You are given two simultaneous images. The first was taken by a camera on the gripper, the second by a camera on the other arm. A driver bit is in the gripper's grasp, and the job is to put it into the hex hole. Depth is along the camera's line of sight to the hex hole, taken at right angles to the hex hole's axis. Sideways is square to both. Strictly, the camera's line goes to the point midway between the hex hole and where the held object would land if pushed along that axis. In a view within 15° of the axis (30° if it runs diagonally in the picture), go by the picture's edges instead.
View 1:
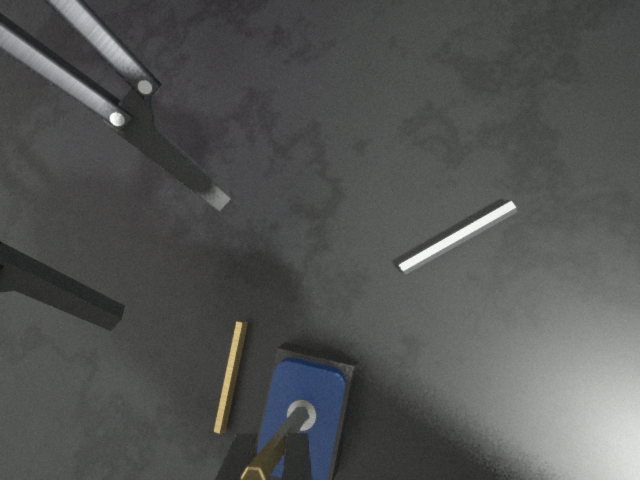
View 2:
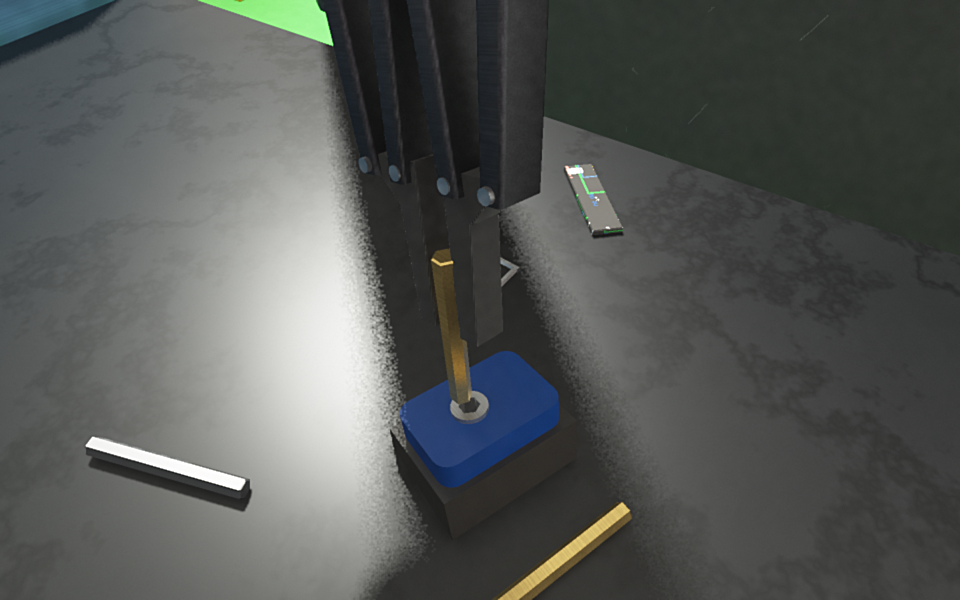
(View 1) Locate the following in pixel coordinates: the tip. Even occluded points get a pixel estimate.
[301, 414]
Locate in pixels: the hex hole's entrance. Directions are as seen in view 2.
[469, 405]
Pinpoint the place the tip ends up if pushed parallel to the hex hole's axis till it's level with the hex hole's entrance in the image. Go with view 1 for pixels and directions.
[302, 409]
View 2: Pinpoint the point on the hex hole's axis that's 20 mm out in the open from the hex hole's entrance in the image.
[462, 366]
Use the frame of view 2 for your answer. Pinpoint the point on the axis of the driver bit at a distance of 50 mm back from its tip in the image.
[449, 294]
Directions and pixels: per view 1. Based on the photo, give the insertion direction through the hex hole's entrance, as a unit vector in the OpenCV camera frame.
[0.08, 0.14, 0.99]
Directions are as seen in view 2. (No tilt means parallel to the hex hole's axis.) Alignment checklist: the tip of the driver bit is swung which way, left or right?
left
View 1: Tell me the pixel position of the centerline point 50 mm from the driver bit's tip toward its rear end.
[268, 459]
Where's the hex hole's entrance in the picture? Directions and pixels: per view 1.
[301, 415]
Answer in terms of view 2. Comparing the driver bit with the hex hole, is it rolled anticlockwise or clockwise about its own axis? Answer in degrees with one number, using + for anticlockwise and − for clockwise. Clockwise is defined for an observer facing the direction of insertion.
+11
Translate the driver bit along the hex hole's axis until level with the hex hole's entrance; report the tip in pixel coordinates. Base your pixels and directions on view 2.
[463, 408]
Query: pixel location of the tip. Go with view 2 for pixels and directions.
[461, 396]
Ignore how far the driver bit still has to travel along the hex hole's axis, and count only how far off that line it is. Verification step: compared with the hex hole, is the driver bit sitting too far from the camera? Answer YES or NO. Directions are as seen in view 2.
NO
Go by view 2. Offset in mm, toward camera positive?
1.0 mm
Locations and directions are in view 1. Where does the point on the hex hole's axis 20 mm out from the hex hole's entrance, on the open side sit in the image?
[295, 430]
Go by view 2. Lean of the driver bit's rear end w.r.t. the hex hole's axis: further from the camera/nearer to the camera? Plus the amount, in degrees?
Nearer, 5 degrees
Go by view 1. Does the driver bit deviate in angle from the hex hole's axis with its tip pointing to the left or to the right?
Right
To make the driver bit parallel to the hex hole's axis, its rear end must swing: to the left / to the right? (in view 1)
Right
